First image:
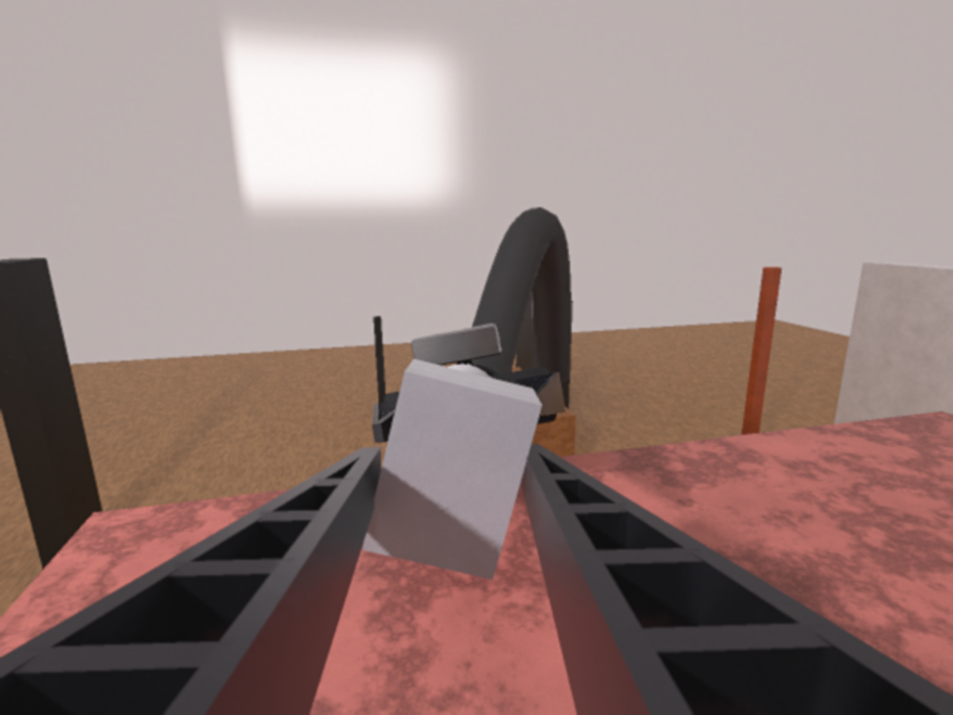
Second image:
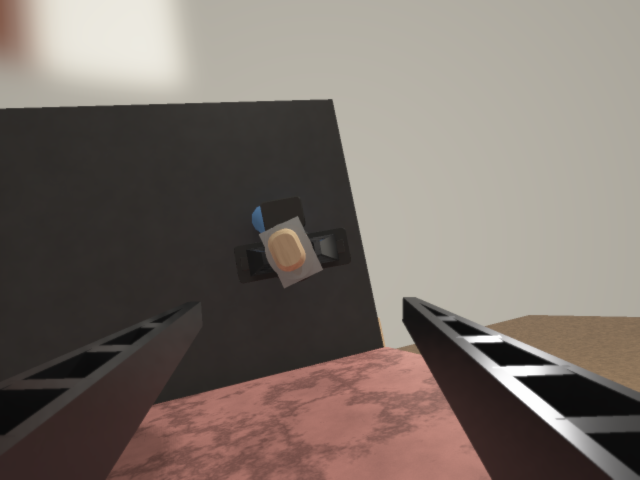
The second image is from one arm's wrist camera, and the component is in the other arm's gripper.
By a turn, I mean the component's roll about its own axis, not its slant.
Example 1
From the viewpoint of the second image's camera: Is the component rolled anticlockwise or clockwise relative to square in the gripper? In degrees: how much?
anticlockwise, 15°
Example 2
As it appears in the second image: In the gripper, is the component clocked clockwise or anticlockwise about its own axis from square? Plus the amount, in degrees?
anticlockwise, 15°
